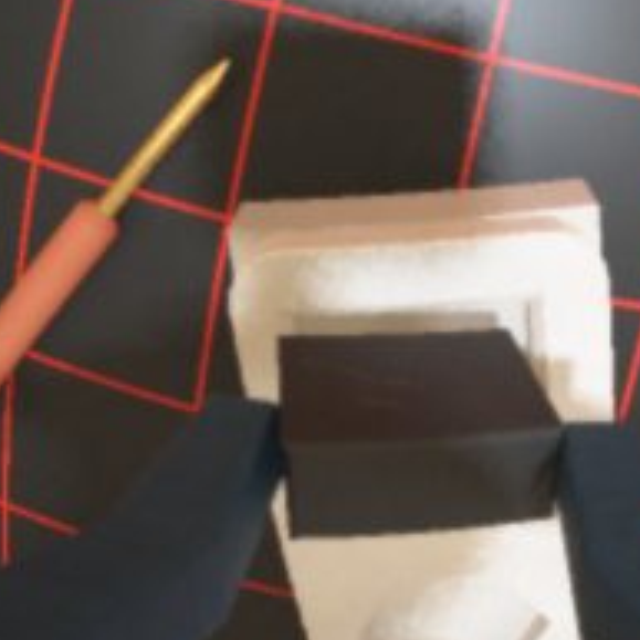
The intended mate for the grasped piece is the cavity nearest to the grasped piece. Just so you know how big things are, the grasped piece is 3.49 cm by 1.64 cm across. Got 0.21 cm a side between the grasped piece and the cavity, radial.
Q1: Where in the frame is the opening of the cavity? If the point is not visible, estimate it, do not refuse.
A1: x=416, y=370
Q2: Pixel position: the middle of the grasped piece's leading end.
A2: x=393, y=375
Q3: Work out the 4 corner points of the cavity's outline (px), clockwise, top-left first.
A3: x=288, y=321, x=531, y=304, x=538, y=410, x=307, y=427
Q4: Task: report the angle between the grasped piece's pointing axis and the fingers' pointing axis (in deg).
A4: 15°
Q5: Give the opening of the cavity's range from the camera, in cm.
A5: 14.2 cm
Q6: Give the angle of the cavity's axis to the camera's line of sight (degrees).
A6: 28°
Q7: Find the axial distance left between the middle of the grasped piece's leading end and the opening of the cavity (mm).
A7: 8.1 mm
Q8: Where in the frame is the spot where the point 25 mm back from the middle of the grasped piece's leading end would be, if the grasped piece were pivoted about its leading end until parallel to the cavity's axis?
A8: x=391, y=465
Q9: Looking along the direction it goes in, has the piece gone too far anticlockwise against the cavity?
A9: No
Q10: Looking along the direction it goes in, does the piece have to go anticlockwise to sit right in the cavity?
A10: Yes
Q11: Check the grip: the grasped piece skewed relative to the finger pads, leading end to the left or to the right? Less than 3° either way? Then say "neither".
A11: left
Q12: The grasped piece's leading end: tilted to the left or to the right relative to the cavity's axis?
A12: left
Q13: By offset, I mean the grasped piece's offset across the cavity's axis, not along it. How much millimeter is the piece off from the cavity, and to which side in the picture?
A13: 3.6 mm to the left
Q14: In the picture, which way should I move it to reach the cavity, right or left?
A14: right
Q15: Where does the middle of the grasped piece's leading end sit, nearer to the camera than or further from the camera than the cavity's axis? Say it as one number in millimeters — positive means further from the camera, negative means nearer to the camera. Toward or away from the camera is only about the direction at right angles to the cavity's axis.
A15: -3.5
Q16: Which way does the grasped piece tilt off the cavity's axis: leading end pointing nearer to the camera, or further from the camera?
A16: nearer
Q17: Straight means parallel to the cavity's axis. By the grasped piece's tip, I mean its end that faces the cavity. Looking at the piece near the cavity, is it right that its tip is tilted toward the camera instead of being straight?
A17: Yes
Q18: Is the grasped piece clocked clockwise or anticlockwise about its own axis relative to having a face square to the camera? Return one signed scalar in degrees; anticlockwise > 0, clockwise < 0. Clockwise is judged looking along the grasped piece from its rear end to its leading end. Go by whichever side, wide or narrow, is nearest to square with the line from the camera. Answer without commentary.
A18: -13
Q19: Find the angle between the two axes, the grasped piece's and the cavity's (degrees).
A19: 9°
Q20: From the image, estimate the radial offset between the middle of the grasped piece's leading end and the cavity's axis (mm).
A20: 5.0 mm
